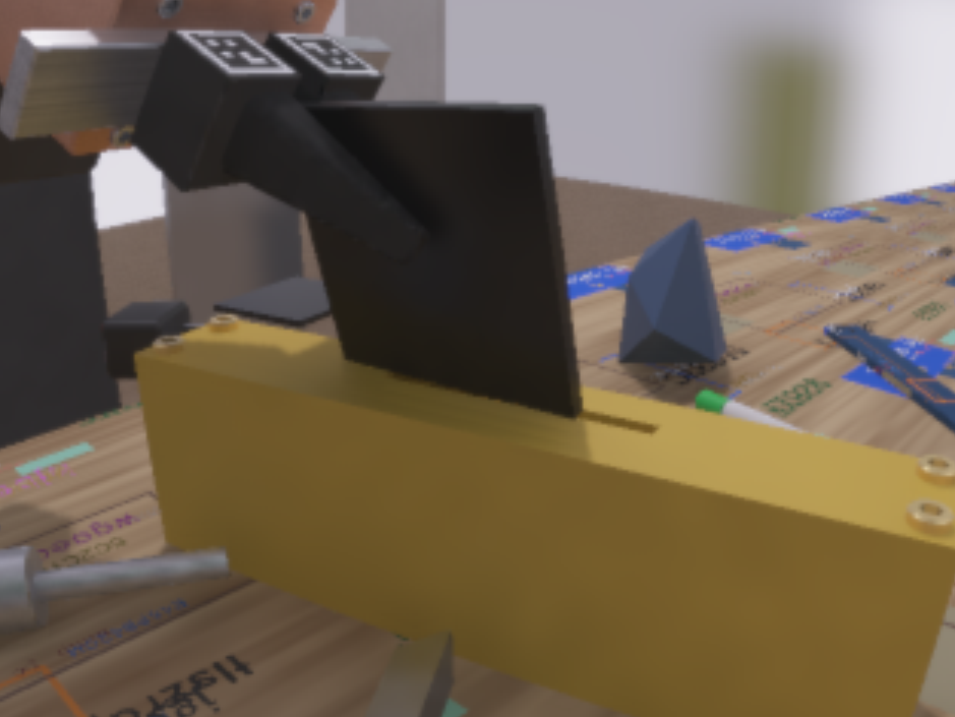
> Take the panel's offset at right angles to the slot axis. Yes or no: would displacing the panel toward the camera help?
Yes
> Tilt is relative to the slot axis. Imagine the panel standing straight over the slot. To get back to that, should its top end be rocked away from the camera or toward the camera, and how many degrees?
Away from the camera, 11 degrees.
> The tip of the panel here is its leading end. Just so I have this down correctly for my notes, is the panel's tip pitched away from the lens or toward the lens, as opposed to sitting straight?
Away
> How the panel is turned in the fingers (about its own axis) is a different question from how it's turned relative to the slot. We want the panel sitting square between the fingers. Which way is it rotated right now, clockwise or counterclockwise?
Right now it's rotated clockwise, by 7°.
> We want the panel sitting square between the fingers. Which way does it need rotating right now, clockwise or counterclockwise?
It needs rotating counterclockwise, by 7°.
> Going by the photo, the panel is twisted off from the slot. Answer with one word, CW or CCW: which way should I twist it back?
CCW
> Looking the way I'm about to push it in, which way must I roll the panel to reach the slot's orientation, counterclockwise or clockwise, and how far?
Counterclockwise, 7°.
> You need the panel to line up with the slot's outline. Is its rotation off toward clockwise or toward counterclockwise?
It's off toward clockwise.
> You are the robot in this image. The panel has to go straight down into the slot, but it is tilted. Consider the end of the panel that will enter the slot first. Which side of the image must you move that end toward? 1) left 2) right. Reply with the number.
1
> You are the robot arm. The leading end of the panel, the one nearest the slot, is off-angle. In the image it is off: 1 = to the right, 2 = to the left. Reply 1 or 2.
1
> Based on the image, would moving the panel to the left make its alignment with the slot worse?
Yes
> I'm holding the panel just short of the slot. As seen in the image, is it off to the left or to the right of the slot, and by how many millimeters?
To the left, 10.0 mm
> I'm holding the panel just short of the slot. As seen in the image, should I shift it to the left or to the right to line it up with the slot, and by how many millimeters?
To the right, 10.0 mm
